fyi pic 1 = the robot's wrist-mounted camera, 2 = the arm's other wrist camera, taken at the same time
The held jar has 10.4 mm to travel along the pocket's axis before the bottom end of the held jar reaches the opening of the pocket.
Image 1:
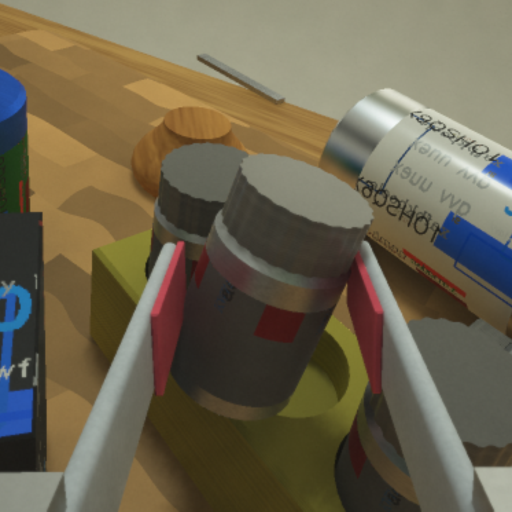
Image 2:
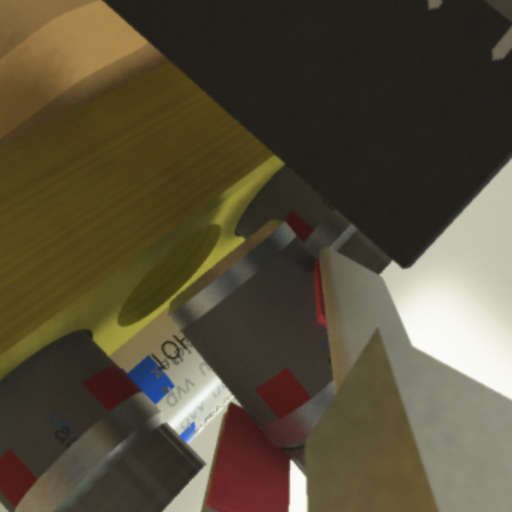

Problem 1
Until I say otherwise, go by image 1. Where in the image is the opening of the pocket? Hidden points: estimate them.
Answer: x=287, y=360

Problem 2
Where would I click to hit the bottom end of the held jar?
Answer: x=227, y=371

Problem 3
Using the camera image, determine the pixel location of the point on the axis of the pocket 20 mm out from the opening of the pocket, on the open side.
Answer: x=302, y=307

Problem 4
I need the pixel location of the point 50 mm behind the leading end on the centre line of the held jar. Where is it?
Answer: x=305, y=192

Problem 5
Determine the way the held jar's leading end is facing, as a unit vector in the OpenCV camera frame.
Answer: [-0.35, 0.88, 0.31]

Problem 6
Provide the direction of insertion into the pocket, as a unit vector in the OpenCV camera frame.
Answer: [-0.16, 0.86, 0.48]

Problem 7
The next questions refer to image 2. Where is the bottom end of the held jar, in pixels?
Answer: x=221, y=259

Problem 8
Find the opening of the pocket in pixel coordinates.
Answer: x=171, y=275

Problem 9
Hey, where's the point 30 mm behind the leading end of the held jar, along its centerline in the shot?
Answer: x=308, y=366

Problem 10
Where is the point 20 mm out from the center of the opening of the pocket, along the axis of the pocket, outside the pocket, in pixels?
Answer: x=229, y=331

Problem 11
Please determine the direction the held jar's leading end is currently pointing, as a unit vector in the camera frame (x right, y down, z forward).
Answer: [-0.63, -0.78, -0.03]

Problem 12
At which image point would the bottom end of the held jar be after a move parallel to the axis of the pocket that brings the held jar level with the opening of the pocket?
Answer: x=187, y=227

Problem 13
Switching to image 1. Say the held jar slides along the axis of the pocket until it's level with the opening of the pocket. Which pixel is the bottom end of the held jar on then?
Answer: x=222, y=399

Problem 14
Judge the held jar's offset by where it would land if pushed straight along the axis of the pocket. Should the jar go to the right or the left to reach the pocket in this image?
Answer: The right

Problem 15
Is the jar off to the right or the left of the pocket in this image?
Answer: The left

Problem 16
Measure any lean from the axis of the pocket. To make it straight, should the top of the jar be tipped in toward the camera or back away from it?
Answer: It should be tipped 11 degrees in toward the camera.

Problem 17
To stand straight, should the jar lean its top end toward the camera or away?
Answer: toward

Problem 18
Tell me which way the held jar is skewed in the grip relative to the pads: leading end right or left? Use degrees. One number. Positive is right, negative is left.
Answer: -21

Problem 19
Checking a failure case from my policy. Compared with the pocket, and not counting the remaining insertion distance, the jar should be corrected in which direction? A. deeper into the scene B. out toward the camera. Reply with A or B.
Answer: A

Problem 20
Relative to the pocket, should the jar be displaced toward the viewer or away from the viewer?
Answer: Away from the viewer

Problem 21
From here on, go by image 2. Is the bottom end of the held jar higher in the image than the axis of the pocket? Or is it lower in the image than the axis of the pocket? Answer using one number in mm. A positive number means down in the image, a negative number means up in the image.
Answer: -10.4

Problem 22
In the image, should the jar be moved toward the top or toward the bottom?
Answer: Bottom
